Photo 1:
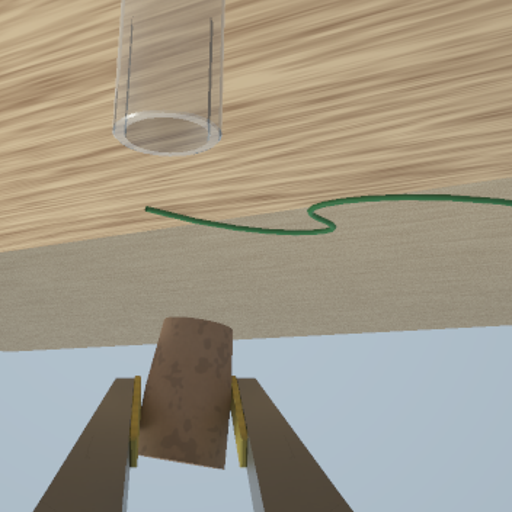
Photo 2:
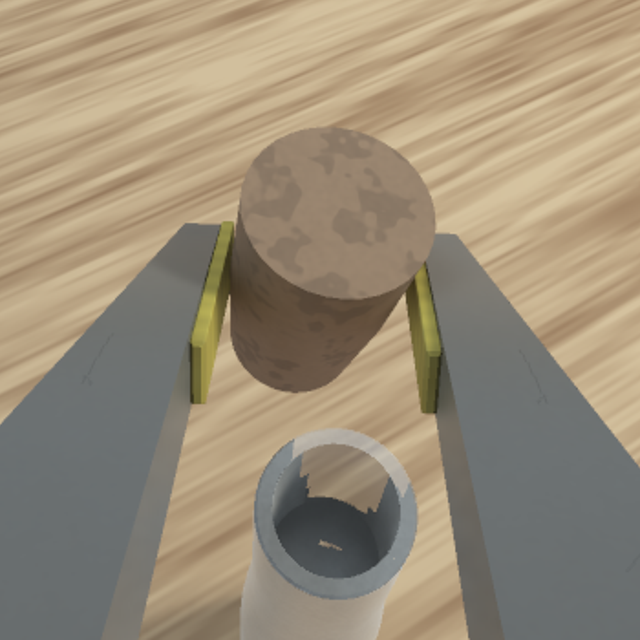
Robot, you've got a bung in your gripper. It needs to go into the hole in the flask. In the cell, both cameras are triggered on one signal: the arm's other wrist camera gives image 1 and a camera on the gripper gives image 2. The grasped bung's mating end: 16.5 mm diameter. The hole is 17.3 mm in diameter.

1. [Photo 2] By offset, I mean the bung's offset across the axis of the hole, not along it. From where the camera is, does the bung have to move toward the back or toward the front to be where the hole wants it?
front

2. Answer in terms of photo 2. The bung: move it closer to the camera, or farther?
Closer

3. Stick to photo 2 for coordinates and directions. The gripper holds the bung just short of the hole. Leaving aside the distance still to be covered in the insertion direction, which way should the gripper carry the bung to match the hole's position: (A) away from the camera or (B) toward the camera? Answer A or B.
B

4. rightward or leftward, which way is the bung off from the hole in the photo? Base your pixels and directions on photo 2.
leftward

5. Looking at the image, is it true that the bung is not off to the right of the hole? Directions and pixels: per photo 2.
Yes

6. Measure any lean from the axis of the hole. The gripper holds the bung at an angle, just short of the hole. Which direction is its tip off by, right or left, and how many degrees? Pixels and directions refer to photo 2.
Left, 7 degrees
